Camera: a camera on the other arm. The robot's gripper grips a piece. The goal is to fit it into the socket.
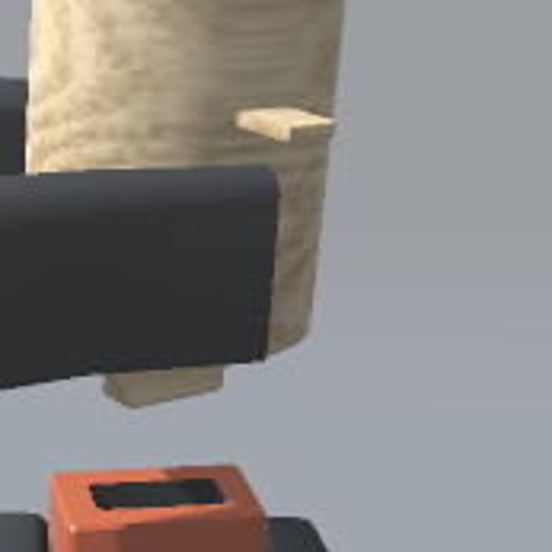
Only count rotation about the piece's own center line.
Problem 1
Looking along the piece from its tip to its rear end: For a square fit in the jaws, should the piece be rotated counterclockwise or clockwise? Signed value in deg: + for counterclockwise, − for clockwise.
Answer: 26
